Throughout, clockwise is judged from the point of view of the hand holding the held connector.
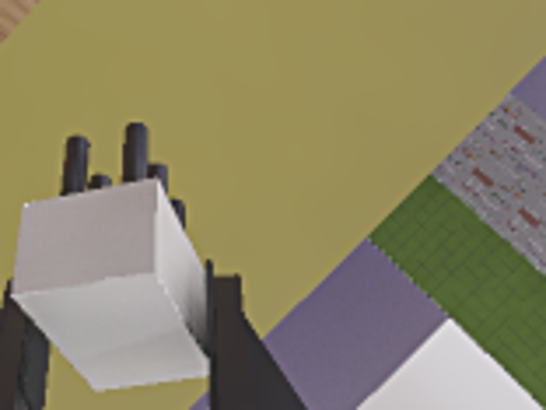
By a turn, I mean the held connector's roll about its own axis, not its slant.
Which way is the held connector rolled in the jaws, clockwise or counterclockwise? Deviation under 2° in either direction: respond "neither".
Counterclockwise
